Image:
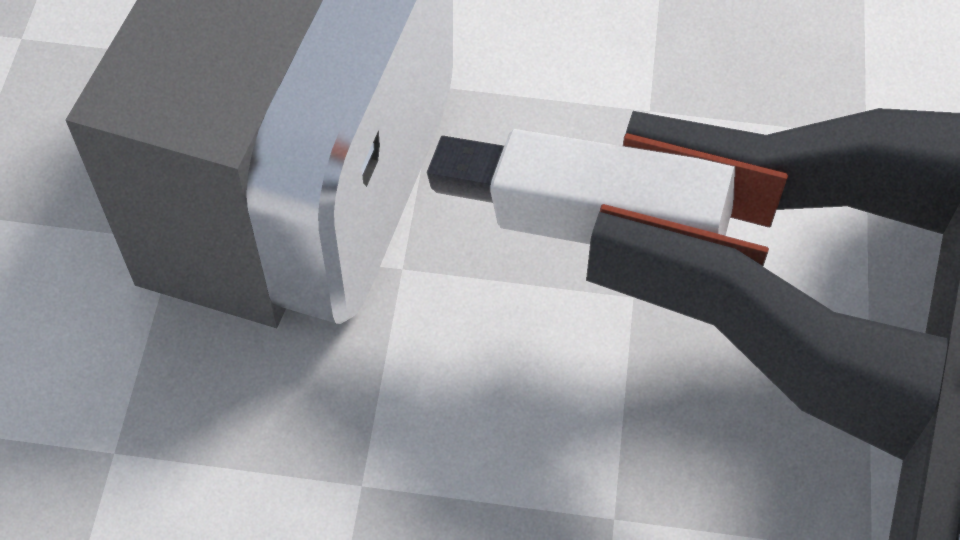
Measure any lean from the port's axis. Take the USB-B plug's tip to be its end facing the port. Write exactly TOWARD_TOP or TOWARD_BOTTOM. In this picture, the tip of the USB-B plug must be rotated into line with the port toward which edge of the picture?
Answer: TOWARD_TOP
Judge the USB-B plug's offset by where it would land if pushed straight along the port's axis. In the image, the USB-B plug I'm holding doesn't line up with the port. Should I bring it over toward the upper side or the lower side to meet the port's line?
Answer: lower
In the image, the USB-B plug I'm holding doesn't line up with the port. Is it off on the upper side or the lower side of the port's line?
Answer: upper
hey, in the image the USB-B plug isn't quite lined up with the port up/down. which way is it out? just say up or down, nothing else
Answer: up
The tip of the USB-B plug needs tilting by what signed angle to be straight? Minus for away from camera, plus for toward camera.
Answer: +7°
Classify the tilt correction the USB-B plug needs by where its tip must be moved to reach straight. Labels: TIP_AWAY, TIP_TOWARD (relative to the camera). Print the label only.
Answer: TIP_TOWARD
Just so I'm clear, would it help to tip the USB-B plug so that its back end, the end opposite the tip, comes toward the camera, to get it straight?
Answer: No
